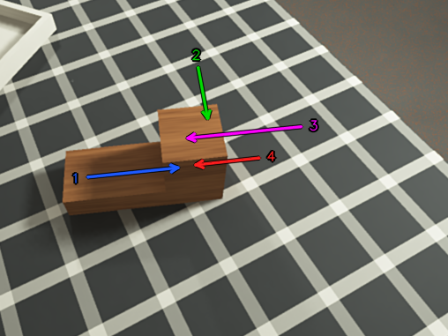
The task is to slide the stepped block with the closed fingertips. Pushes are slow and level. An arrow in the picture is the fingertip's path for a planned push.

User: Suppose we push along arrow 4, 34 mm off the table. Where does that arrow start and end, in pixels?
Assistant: From (259, 157) to (195, 164)

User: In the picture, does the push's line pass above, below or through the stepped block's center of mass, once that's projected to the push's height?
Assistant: Below it

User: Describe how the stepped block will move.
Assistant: It slides, and turns clockwise by about 20° (seen from above).
